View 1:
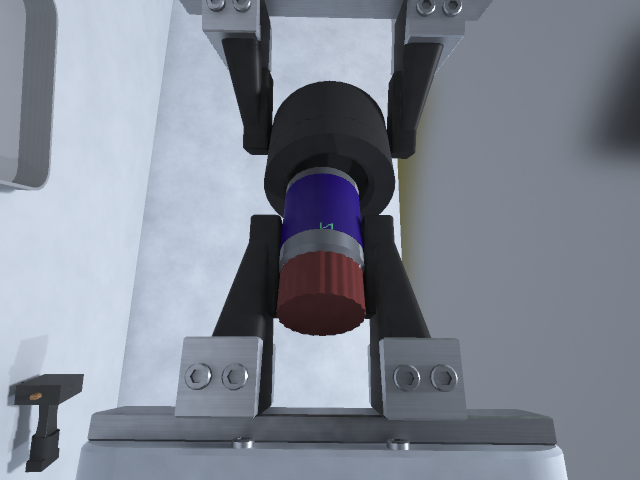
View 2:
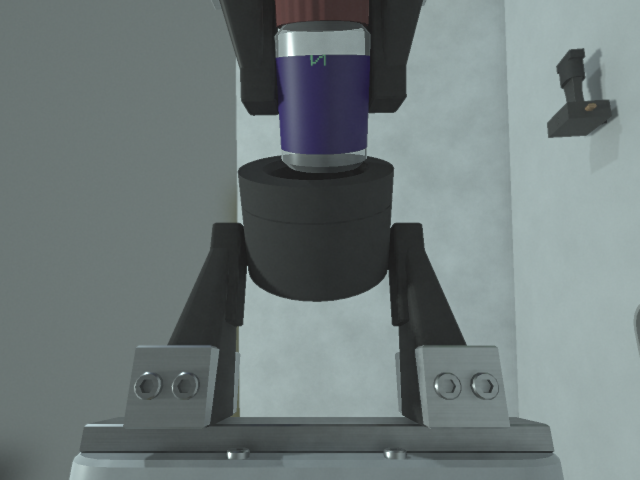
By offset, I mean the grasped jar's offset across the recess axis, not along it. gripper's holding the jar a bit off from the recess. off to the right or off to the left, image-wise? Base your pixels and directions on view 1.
to the left
